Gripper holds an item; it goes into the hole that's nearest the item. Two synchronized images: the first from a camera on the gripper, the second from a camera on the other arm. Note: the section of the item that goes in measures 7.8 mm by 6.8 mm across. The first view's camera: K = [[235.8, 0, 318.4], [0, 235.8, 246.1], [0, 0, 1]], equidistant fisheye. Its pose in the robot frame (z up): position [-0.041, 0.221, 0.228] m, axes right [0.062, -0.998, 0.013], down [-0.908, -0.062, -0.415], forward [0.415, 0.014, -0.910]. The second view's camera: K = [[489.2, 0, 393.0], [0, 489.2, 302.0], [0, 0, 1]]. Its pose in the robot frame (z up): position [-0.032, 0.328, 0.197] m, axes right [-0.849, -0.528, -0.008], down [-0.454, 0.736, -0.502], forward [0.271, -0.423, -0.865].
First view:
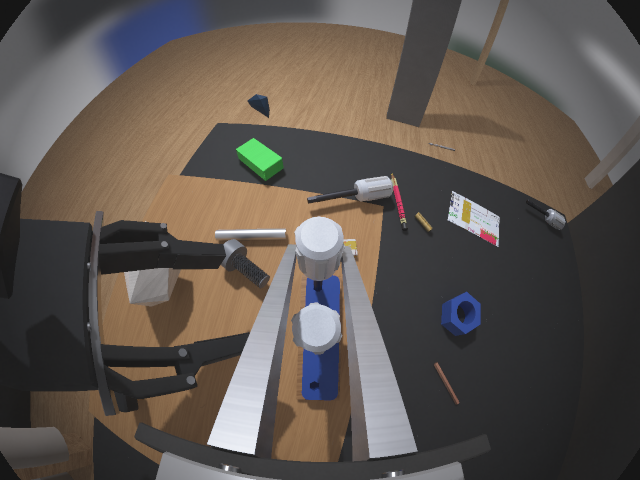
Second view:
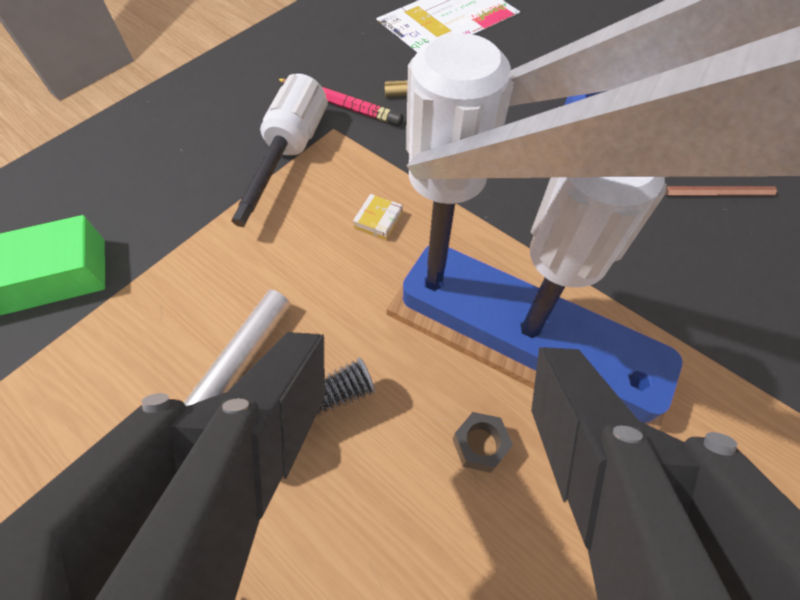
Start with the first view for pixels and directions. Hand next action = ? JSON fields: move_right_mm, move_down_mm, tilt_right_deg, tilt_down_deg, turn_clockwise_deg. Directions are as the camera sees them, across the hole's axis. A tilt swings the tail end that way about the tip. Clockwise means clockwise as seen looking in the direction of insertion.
{"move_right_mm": 0.0, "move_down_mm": -0.1, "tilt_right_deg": 0, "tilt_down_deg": 0, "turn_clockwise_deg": 0}

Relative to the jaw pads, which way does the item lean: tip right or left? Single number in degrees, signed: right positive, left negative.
0.1

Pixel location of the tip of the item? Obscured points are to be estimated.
(317, 286)

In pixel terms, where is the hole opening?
(317, 287)

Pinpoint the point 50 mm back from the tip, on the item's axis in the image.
(318, 268)

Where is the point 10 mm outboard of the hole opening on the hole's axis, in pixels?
(317, 284)

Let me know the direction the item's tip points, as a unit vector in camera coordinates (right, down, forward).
[-0.01, 0.41, 0.91]

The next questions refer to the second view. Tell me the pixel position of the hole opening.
(434, 282)

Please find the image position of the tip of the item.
(434, 277)

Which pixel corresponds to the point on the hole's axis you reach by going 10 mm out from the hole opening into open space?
(435, 269)

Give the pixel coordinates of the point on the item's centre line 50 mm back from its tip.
(444, 197)

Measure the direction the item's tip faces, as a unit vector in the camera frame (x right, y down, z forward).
[0.01, 0.50, 0.87]

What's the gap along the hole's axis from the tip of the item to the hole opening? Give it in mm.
3.9 mm

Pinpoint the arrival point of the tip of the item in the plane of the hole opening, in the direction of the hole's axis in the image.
(434, 282)

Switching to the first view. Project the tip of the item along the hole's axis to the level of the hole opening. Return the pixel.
(317, 287)
